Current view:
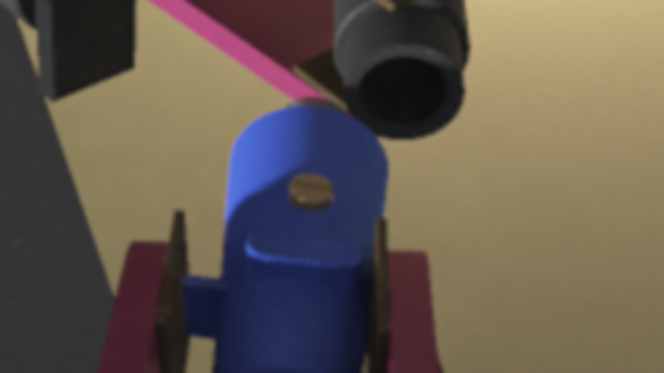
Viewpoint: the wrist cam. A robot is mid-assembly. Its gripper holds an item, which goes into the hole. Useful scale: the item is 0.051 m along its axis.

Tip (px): [313, 128]
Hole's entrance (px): [404, 94]
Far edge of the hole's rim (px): [403, 127]
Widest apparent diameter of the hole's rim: 86 px
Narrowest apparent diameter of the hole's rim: 68 px
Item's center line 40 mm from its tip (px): [291, 338]
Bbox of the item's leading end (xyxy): [274, 96, 353, 158]
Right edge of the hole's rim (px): [447, 94]
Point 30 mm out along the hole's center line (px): [411, 243]
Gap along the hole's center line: 2.8 mm
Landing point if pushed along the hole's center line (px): [314, 115]
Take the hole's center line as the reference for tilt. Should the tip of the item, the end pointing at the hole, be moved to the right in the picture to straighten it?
No
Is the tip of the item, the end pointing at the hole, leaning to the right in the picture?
Yes
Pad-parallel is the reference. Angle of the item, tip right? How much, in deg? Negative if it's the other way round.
2
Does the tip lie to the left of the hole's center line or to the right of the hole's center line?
Left
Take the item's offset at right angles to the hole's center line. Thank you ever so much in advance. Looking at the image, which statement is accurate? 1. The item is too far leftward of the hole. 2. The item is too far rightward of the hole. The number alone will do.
1
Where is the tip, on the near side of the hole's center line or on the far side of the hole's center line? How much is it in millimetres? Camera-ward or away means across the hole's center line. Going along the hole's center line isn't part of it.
Far side, 3.9 mm
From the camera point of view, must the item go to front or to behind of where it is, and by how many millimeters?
To front, 3.9 mm
